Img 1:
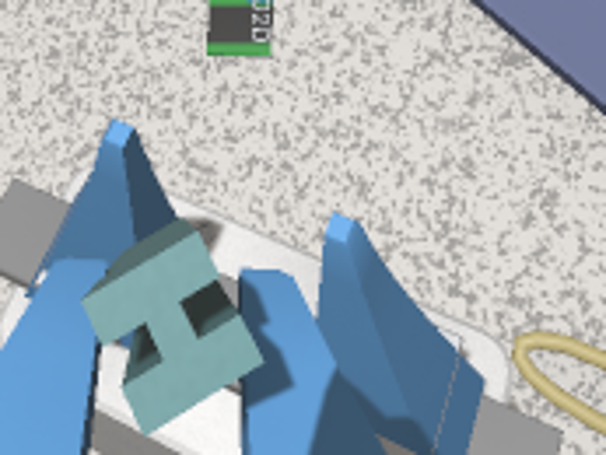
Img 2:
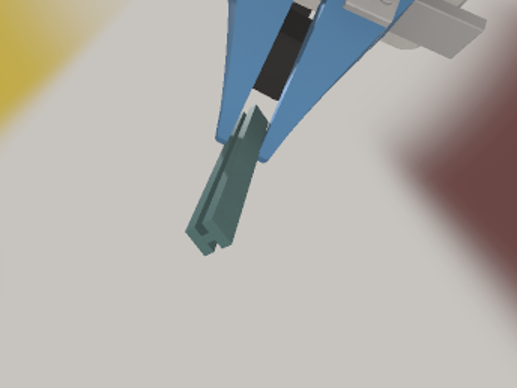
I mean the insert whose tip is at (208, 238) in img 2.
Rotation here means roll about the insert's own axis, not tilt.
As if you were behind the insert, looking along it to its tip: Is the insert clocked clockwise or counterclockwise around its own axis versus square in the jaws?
Counterclockwise
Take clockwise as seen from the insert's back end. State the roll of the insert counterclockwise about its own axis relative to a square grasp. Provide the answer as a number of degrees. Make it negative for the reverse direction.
31
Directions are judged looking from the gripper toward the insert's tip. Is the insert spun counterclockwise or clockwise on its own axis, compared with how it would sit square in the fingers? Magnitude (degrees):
Counterclockwise, 31 deg
